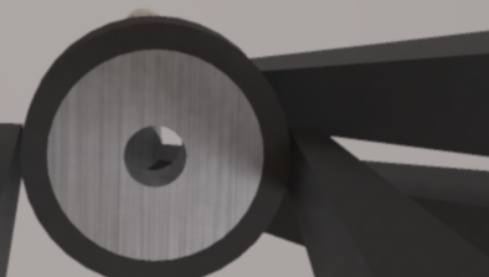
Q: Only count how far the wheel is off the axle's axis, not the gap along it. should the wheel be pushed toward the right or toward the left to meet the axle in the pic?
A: toward the left
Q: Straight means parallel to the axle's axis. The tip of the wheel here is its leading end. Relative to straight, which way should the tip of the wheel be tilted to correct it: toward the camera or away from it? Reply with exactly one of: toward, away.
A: toward
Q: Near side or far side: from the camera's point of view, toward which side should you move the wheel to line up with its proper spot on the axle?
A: Far side
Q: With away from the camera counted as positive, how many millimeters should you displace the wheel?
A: 2 mm
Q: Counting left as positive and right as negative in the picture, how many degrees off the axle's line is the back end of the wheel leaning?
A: -2°
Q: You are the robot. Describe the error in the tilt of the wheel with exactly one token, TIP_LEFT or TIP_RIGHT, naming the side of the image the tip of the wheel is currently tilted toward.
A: TIP_LEFT
